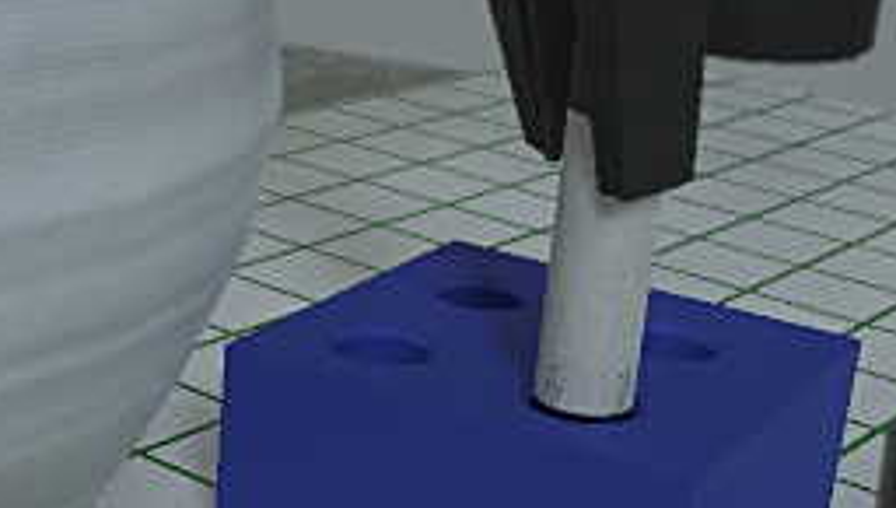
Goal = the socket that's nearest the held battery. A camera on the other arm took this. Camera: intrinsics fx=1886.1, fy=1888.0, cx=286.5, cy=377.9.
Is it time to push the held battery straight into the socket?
Yes. It's lined up and straight, so slide it straight in.

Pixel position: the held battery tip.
(582, 399)

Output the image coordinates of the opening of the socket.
(581, 399)

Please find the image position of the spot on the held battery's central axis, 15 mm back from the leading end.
(600, 264)

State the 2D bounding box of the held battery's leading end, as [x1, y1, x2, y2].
[535, 381, 630, 417]

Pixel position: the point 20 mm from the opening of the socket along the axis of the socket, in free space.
(605, 219)

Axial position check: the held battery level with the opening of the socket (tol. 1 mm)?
Yes

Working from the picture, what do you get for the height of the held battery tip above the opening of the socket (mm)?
0 mm

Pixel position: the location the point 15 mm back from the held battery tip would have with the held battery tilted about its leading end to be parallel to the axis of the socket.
(600, 264)

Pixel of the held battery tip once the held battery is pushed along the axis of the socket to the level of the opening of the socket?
(582, 400)
